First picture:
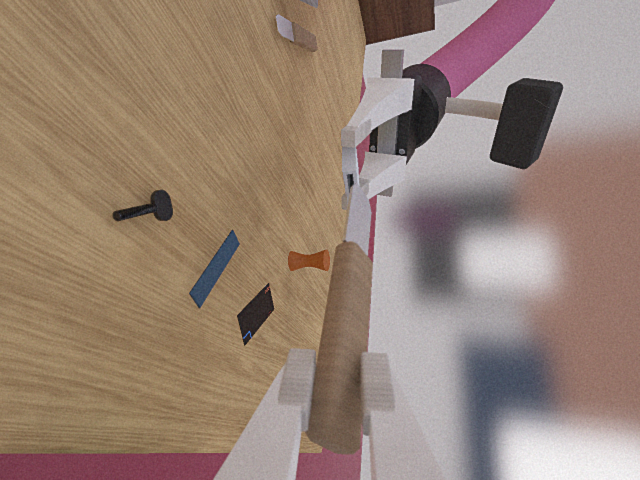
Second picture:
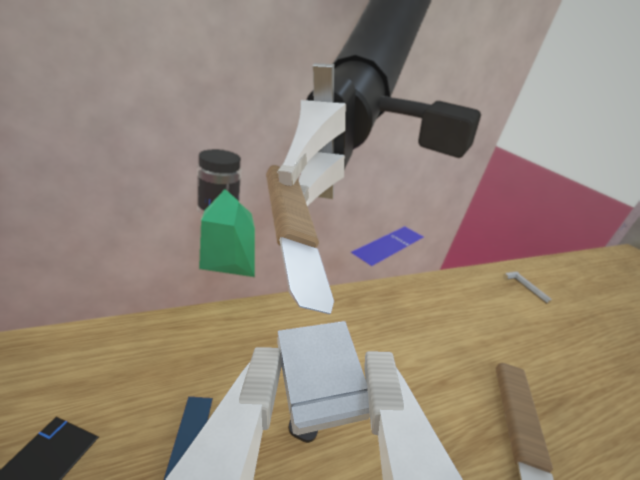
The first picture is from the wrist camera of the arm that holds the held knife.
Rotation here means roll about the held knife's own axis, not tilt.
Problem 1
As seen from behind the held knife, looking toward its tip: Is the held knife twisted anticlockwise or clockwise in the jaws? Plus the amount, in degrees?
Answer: anticlockwise, 32 degrees

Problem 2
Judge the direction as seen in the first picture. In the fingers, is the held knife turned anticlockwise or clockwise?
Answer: anticlockwise

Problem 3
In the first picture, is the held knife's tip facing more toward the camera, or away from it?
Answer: away

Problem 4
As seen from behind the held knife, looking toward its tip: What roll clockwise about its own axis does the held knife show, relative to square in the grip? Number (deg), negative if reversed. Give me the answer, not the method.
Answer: -32
